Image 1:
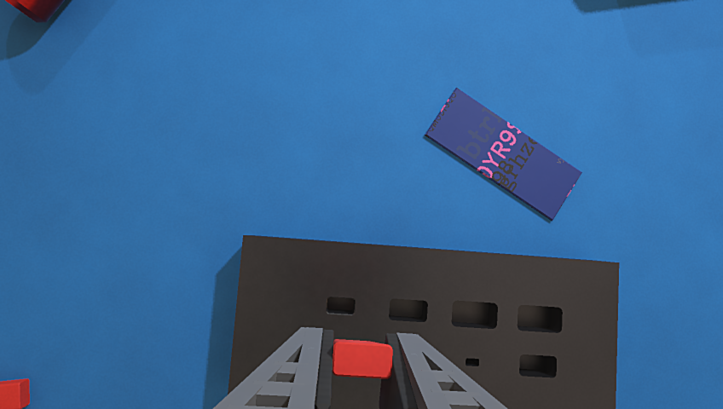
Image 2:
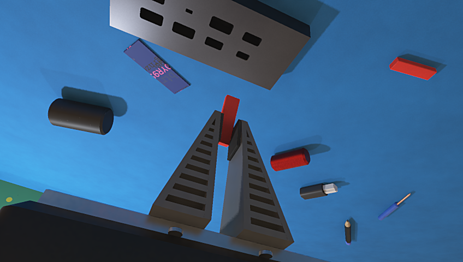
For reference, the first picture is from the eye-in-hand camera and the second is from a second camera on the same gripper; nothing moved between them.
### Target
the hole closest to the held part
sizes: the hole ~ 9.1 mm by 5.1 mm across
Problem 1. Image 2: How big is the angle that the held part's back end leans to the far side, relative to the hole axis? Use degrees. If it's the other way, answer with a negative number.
13
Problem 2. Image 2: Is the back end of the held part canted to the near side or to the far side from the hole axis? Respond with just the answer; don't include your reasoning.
far side
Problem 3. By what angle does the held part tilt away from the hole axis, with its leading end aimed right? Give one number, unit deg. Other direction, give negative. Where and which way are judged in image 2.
3
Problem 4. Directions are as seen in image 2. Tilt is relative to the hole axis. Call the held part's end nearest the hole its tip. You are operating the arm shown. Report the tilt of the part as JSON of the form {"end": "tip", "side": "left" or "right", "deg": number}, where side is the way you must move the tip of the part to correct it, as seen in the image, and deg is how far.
{"end": "tip", "side": "left", "deg": 3}
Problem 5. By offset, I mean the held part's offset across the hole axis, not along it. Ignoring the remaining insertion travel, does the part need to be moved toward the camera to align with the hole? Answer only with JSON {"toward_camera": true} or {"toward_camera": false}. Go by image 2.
{"toward_camera": false}
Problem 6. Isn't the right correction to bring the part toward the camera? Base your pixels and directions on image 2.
No
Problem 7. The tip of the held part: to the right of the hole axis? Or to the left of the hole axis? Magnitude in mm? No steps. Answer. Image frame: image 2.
1.5 mm left
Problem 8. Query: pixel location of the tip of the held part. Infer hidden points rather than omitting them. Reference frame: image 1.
x=352, y=351
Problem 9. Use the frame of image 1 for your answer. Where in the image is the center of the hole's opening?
x=340, y=306
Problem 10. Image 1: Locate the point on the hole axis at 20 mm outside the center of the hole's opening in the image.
x=341, y=318
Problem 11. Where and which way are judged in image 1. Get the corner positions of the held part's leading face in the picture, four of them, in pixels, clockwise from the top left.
x=332, y=338, x=372, y=341, x=371, y=364, x=331, y=362
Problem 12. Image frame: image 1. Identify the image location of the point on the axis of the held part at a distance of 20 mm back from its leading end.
x=358, y=356
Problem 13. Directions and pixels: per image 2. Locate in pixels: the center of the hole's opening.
x=242, y=55
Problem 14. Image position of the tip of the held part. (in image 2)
x=232, y=98
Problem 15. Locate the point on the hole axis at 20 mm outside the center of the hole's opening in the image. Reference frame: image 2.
x=239, y=74
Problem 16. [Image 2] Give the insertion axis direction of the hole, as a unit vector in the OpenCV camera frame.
[0.14, -0.80, 0.59]
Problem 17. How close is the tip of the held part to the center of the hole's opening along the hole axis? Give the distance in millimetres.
45.2 mm
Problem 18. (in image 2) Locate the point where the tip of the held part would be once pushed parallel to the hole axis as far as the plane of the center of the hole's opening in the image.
x=241, y=52
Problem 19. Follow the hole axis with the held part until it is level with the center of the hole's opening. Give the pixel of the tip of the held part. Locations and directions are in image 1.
x=346, y=312
